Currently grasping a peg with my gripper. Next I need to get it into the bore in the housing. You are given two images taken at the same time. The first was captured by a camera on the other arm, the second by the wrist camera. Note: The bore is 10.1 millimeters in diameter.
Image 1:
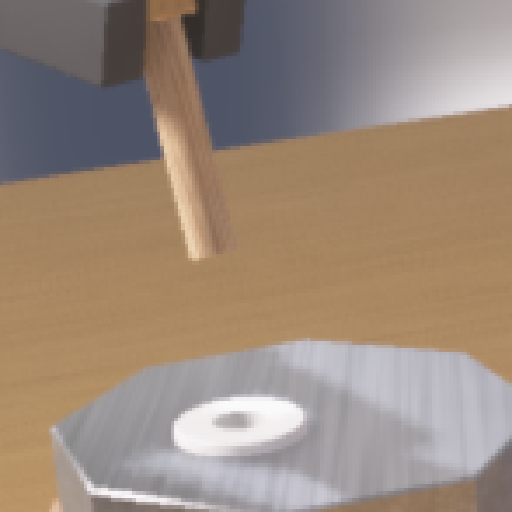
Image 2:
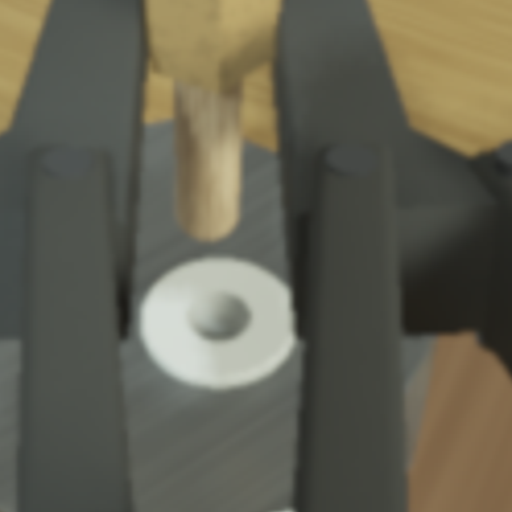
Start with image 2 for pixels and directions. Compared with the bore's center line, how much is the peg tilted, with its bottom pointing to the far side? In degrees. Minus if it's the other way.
11

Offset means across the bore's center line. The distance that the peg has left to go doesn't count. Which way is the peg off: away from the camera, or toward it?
toward

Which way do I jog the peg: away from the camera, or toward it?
away
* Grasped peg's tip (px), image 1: (214, 252)
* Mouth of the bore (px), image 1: (239, 420)
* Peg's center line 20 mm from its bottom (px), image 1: (186, 144)
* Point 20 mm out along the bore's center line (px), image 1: (229, 313)
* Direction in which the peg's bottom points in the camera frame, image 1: [0.25, 0.97, 0.06]
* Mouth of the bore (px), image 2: (218, 316)
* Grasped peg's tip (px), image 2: (206, 213)
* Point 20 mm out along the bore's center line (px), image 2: (218, 237)
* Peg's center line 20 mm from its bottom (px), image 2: (207, 139)
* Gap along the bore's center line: 30 mm
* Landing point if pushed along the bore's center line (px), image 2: (207, 336)
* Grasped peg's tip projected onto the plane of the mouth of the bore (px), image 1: (230, 413)

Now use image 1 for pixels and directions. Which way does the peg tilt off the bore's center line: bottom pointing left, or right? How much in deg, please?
Right, 8°

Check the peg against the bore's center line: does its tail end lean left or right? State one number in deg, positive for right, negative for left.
-8
